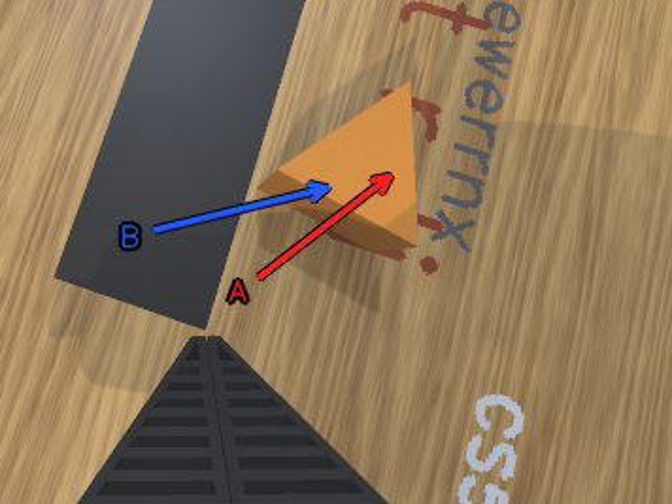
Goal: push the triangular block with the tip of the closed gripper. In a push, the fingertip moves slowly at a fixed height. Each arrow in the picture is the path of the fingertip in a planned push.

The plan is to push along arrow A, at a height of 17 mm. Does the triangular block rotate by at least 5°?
Yes
